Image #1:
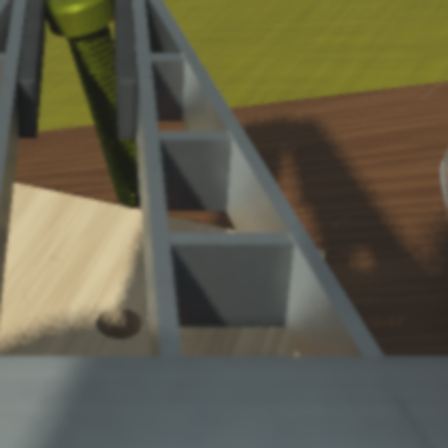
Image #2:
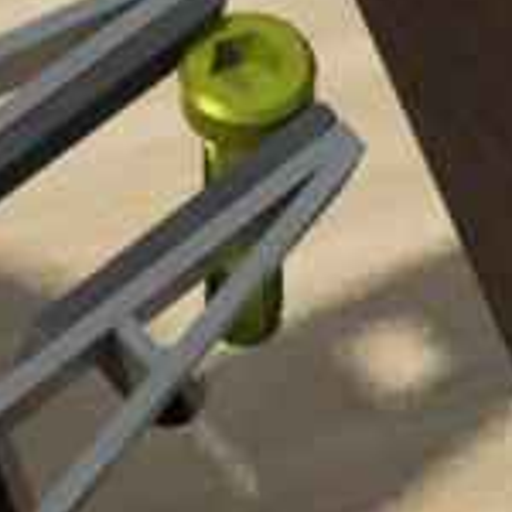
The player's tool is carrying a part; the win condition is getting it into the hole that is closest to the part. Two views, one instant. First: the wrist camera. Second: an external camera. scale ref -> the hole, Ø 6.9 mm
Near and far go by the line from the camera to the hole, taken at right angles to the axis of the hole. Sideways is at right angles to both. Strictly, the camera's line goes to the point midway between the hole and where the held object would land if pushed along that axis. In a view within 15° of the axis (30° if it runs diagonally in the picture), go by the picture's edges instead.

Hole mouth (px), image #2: [165, 387]
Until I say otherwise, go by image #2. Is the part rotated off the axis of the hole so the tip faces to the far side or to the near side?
Near side
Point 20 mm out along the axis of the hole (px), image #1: [120, 211]
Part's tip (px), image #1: [138, 196]
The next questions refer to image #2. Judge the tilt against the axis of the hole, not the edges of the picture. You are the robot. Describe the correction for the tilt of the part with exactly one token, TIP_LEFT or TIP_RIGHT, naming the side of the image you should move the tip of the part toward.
TIP_LEFT
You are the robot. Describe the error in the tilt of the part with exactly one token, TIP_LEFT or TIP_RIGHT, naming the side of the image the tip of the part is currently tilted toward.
TIP_RIGHT
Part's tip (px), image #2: [243, 315]
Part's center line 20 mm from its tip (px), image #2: [245, 167]
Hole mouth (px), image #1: [119, 323]
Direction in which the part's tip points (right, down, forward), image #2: [0.10, 0.64, 0.76]
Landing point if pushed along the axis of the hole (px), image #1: [135, 322]
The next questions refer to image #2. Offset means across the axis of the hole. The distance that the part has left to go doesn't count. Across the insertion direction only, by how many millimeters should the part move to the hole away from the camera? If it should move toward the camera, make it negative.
+0.8 mm
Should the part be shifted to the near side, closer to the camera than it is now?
No
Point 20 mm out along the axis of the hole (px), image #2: [214, 302]
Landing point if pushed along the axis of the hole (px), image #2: [186, 410]
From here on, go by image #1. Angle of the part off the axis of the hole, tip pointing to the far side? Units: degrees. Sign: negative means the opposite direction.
2
